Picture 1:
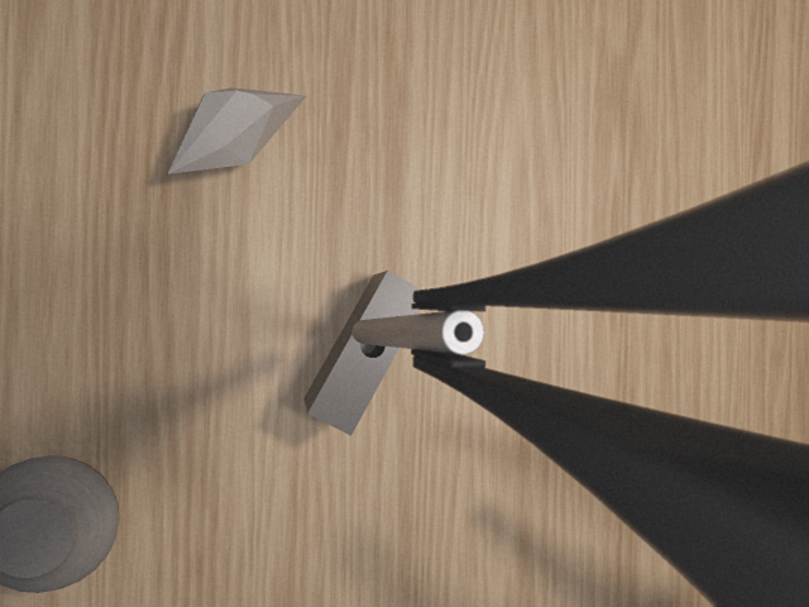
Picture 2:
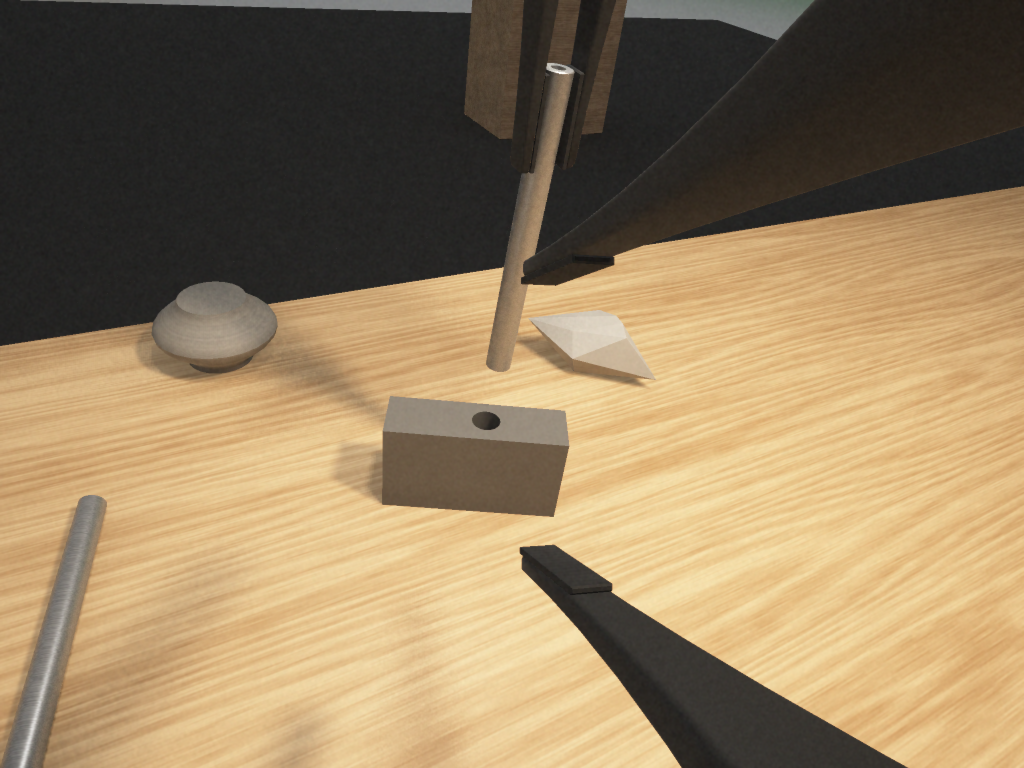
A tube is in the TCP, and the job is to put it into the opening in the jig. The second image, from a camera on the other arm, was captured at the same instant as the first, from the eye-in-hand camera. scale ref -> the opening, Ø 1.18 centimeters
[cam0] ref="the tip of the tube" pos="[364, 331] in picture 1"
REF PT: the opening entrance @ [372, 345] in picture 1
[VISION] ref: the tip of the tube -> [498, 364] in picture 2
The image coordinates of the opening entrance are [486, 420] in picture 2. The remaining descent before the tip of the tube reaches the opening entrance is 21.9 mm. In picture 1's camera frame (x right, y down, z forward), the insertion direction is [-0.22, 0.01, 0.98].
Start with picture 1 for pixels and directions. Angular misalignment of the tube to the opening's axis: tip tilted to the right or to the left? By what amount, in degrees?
left, 3 degrees

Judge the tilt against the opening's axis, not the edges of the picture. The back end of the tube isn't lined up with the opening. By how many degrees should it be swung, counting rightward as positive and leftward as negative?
-3°
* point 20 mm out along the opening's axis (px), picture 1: [380, 348]
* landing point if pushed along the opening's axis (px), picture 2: [492, 406]

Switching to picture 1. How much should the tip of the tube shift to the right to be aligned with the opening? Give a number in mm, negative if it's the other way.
7

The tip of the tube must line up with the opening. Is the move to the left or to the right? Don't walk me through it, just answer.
right

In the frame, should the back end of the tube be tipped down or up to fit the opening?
down

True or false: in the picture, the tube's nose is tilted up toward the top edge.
False
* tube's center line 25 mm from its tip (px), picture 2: [508, 312]
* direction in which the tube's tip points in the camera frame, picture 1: [-0.26, 0.05, 0.96]
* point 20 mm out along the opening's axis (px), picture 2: [490, 382]

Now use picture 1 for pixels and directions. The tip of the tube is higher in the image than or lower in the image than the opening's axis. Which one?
higher

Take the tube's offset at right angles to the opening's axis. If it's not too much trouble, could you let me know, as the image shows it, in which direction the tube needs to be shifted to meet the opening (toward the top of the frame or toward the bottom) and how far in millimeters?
Toward the bottom of the frame, 7 mm
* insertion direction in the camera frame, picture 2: [-0.11, 0.79, 0.60]
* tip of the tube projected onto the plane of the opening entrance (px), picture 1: [357, 329]
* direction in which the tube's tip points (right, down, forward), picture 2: [-0.17, 0.77, 0.61]
